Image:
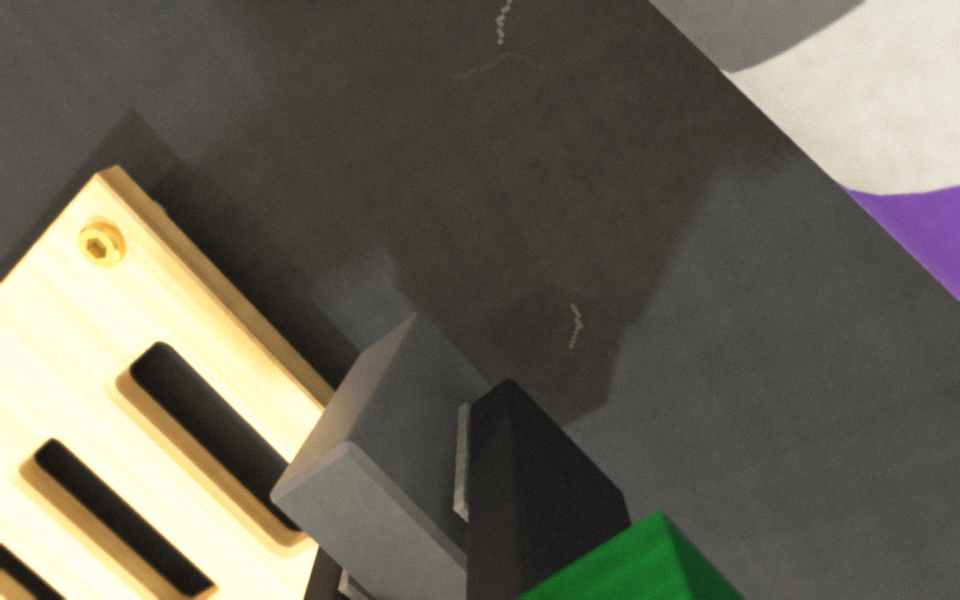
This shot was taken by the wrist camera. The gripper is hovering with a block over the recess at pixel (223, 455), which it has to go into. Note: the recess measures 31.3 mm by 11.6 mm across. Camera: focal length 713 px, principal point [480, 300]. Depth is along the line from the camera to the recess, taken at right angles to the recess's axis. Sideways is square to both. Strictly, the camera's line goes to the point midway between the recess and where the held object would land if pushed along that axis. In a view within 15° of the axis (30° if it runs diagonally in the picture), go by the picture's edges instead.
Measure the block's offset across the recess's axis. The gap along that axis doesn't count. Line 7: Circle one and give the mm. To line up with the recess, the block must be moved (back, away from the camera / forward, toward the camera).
Back, away from the camera, 24.7 mm
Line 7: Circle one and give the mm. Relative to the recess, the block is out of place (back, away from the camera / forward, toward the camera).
Forward, toward the camera, 24.7 mm
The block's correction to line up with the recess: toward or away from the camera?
Away
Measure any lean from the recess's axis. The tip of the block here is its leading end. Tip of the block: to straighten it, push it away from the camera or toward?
Toward
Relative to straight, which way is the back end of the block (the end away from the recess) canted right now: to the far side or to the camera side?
Camera side
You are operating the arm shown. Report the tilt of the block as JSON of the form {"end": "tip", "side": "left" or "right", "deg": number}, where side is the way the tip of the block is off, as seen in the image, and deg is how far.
{"end": "tip", "side": "left", "deg": 2}
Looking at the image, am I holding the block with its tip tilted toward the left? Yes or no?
Yes
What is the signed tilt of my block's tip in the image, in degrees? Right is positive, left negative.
-2°
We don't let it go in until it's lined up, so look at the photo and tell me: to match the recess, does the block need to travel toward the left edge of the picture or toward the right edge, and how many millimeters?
Toward the left edge, 23.4 mm
